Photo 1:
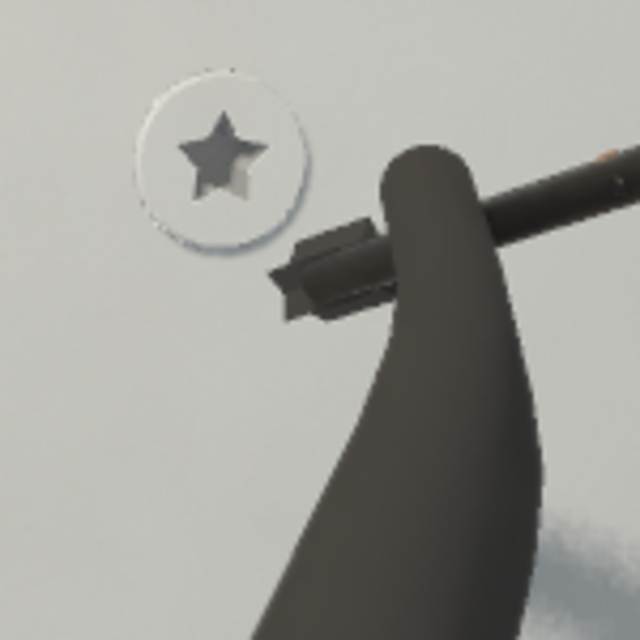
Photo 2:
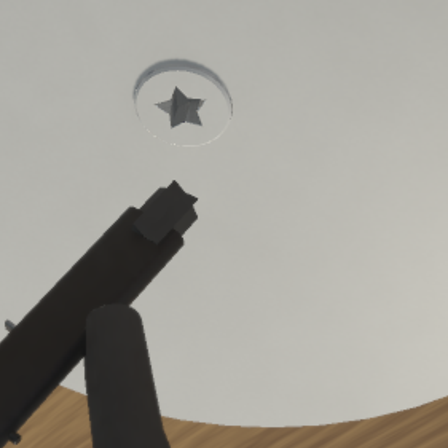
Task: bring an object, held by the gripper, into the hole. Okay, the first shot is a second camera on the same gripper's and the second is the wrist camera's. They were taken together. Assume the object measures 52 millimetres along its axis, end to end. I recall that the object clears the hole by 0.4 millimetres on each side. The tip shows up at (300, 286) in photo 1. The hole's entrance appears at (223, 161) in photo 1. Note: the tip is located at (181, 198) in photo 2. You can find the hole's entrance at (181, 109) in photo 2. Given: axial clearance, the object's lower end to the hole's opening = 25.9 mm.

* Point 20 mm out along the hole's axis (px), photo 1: (304, 180)
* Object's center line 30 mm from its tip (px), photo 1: (599, 187)
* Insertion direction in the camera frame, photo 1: [-0.27, -0.07, 0.96]
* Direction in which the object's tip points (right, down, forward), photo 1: [-0.56, 0.23, 0.79]
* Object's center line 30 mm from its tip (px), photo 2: (20, 372)
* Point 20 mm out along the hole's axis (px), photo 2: (153, 197)
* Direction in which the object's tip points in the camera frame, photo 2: [0.66, -0.60, 0.44]
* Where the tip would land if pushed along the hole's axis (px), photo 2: (215, 80)
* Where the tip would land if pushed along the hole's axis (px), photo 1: (195, 249)
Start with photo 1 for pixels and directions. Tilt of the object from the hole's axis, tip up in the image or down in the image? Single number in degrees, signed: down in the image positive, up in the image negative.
22
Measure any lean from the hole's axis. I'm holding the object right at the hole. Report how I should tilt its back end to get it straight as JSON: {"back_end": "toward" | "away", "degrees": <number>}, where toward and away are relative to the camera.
{"back_end": "toward", "degrees": 15}
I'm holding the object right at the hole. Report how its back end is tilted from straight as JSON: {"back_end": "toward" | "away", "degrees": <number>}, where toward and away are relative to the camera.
{"back_end": "away", "degrees": 15}
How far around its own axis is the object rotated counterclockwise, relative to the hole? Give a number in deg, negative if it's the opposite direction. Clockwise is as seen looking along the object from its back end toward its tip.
0
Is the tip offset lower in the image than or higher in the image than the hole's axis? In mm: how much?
Lower, 7.2 mm
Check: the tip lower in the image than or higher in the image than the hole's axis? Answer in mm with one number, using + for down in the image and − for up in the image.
7.2
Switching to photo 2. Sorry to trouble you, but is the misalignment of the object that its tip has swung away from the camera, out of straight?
No
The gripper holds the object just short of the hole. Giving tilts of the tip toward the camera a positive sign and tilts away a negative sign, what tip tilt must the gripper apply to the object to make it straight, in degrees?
-15°
